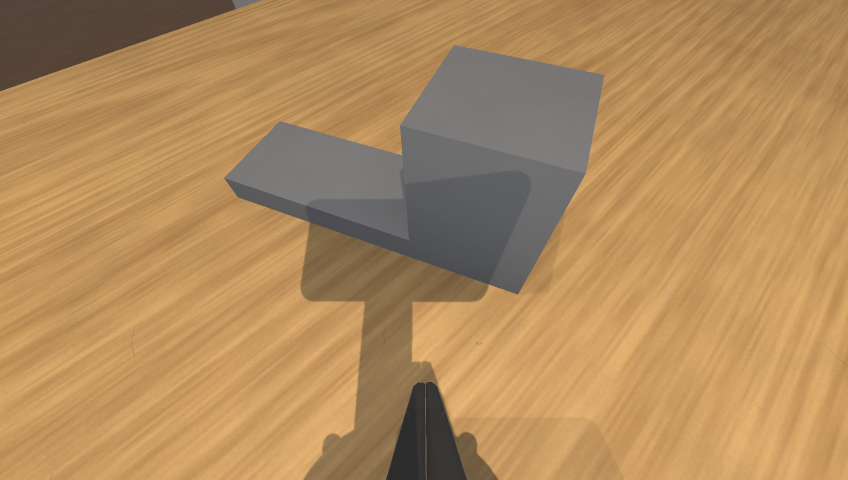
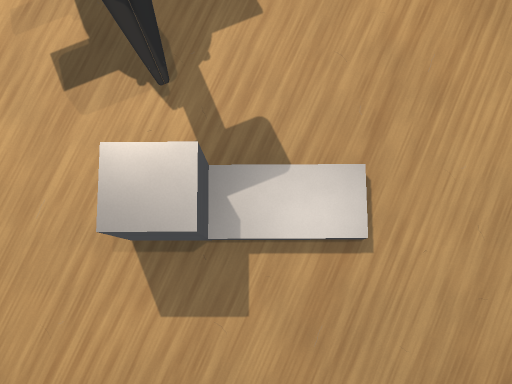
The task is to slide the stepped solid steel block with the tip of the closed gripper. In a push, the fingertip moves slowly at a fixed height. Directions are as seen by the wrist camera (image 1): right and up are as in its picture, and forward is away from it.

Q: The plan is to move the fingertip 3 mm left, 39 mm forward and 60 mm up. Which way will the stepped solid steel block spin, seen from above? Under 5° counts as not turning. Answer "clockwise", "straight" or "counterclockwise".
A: clockwise
